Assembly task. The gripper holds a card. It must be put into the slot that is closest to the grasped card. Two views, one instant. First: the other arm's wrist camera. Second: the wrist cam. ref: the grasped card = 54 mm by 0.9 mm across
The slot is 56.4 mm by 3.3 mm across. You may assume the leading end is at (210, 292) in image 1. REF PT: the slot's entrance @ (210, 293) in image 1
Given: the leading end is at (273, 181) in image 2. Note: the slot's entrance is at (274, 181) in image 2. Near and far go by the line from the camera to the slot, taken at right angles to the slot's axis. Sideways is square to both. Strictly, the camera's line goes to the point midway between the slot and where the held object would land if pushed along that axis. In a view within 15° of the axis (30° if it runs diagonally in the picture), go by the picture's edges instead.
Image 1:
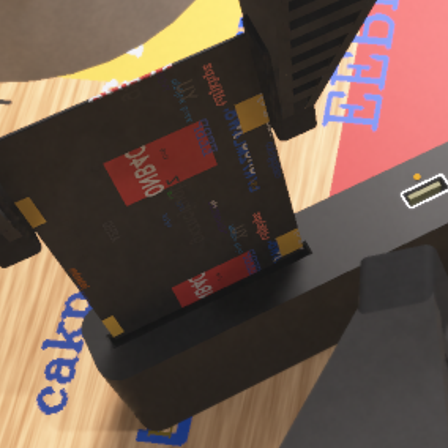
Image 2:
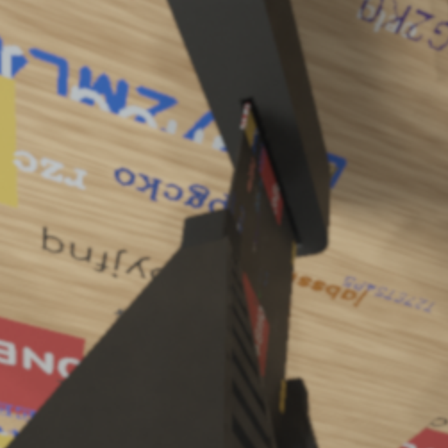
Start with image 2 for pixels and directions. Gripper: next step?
It's lined up and straight, so guide it straight in.
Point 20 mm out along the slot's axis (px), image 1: (193, 257)
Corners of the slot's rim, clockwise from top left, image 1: (108, 336), (304, 243), (309, 252), (112, 346)
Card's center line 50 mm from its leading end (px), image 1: (162, 191)
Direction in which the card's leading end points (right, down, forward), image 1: [0.02, 0.42, 0.91]
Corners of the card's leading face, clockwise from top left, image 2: (247, 108), (250, 108), (295, 240), (292, 241)
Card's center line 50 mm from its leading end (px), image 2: (258, 302)
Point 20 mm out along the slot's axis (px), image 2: (269, 224)
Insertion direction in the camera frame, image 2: [0.09, -0.79, 0.61]
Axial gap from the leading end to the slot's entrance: 0.2 mm
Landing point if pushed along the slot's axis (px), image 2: (274, 181)
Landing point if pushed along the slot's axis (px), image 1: (211, 293)

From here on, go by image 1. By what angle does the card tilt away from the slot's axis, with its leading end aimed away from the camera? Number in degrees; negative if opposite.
0

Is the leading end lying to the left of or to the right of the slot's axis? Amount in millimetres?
Right, 0.1 mm
